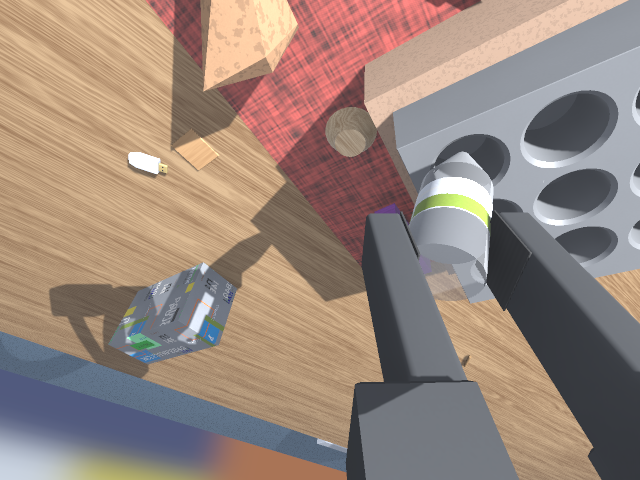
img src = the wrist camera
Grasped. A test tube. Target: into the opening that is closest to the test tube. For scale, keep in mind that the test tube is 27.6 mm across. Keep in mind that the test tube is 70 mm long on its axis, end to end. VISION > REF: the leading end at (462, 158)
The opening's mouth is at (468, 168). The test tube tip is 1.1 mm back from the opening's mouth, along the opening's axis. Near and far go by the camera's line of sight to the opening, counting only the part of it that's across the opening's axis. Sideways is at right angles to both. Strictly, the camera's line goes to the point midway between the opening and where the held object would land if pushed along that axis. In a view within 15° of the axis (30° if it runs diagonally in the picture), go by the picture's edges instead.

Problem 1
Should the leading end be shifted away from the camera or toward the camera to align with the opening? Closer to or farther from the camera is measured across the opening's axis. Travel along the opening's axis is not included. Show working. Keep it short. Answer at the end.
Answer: Leading end at (462, 158), opening at (468, 168)
Gap along the axis ≈ 1.1 mm
Pushed straight in, it lands at (461, 157)
Its miss has a component of 13.2 px toward the camera
Scale that way ≈ 1.75 px/mm
Offset = 13.2 / 1.75 = 7.5 mm
Answer: Away

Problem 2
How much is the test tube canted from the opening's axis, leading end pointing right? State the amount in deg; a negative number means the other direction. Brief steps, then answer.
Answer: Leading end at (462, 158)
50 mm back along its center line: (447, 232)
If it were straight, that would be at (488, 236)
The difference has a component of 37.1 px left
At about 3.03 px/mm, that's 37.1 / 3.03 = 12.2 mm
Its rear end leans asin(12.2 / 50) = 14° that way, so its leading end points right
Answer: 14

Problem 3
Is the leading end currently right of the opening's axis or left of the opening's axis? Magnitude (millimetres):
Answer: Left, 1.3 mm

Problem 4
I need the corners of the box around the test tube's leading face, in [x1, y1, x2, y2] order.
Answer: [453, 151, 470, 164]

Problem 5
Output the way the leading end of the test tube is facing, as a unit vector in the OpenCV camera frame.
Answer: [0.36, -0.69, 0.63]

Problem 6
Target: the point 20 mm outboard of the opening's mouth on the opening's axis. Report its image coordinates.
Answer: (478, 195)

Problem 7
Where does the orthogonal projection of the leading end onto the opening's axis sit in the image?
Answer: (469, 169)
